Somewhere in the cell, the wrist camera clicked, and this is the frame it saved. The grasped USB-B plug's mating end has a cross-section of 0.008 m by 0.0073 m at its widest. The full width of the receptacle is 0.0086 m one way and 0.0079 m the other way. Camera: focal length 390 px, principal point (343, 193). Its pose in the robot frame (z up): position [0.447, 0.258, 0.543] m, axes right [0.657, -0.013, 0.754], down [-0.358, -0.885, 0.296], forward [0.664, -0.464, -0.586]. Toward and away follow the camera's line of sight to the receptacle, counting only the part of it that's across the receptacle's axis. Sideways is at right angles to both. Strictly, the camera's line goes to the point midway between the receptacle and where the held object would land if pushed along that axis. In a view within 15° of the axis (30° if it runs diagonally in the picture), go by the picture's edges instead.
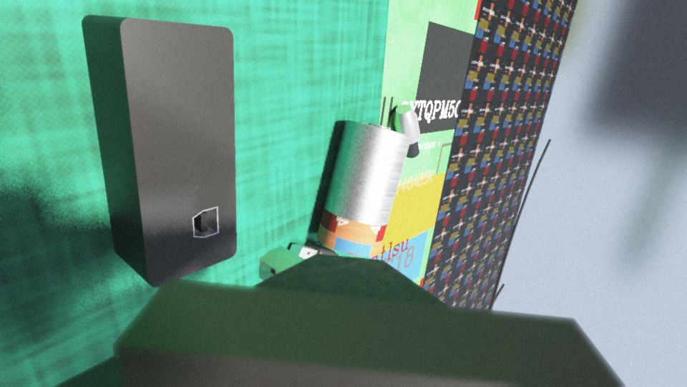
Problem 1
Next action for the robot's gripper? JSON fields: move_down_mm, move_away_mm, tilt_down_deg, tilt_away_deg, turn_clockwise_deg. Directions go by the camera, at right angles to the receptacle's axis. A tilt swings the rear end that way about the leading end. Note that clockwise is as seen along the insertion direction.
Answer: {"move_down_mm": 0.1, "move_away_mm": -0.1, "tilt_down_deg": 0, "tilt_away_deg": 0, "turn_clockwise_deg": 0}
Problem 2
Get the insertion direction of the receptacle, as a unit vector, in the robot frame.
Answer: [0.00, 0.00, -1.00]
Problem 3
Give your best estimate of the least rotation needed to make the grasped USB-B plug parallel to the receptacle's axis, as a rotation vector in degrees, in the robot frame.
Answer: [-1, 0, 0]
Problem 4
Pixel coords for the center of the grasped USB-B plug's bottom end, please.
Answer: (269, 263)
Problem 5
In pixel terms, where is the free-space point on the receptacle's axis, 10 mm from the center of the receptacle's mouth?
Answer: (224, 235)
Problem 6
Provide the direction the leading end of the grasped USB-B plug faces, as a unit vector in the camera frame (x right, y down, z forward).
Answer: [-0.76, -0.30, 0.58]
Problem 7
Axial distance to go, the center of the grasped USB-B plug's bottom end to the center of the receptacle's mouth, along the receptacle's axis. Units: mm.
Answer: 30.6 mm
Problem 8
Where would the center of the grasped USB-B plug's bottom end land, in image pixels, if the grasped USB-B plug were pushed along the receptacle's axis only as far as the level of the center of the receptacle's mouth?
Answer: (206, 223)
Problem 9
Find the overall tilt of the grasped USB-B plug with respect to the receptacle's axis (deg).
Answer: 1°
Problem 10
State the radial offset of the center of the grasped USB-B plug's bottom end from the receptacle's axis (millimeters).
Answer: 0.1 mm
